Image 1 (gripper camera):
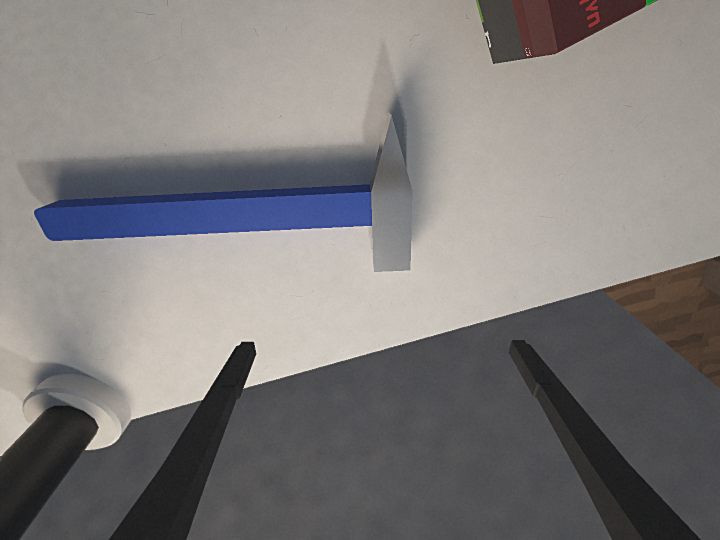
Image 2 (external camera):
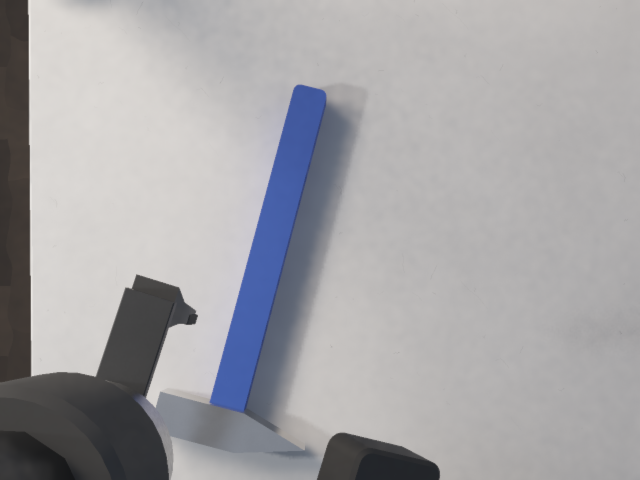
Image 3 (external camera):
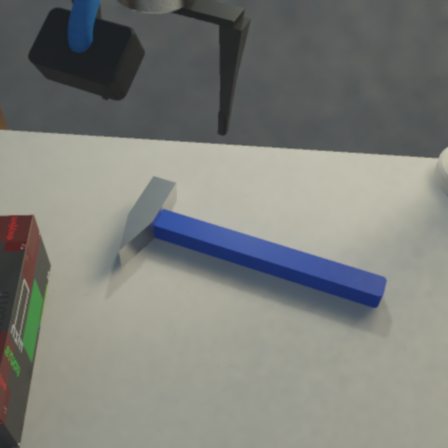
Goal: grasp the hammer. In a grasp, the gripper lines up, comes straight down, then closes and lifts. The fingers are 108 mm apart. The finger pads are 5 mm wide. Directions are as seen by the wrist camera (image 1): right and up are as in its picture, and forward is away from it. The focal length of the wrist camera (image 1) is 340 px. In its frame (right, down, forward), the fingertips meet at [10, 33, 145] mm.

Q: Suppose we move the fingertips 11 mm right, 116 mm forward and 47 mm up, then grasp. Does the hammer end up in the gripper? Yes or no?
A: Yes
